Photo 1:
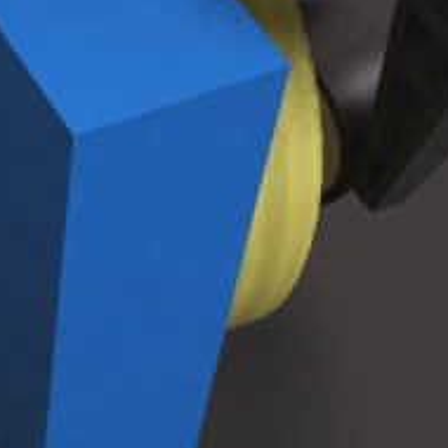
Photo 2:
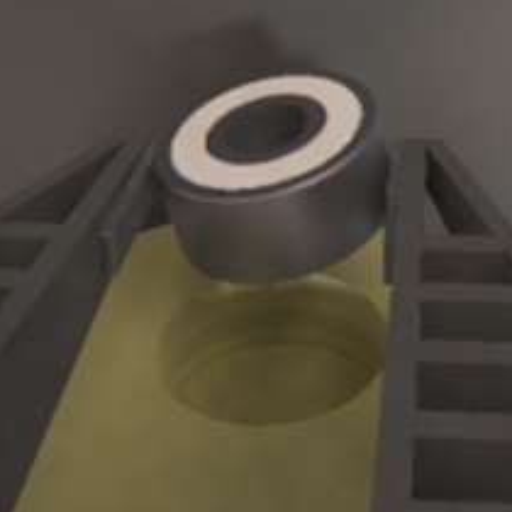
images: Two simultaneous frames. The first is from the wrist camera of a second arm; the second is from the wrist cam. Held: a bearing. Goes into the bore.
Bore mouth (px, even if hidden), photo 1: [195, 112]
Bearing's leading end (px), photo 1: [284, 120]
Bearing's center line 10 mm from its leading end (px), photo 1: [347, 82]
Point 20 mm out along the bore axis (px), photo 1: [339, 65]
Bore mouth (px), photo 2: [273, 340]
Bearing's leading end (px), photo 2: [286, 206]
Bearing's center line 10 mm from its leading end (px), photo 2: [265, 127]
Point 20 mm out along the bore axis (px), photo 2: [267, 171]
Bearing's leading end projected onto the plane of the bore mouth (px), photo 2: [290, 309]
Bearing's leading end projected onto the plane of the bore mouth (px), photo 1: [193, 151]
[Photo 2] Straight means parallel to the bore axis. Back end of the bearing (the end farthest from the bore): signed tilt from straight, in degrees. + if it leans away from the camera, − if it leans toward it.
-5°
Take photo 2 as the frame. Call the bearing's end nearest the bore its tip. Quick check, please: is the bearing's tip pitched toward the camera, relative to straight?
No
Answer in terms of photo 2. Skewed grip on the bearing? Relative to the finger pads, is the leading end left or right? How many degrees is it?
Right, 10°
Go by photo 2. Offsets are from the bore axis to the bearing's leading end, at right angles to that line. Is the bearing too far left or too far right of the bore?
right
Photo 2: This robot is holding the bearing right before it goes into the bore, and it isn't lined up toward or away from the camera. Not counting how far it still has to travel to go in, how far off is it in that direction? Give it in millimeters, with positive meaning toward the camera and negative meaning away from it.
-5 mm
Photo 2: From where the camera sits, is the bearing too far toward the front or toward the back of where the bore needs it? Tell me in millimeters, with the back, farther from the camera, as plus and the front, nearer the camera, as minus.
+5 mm
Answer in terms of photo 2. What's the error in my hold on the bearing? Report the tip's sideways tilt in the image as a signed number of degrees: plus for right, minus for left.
11°
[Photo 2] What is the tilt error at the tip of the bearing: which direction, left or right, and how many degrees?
Right, 11°
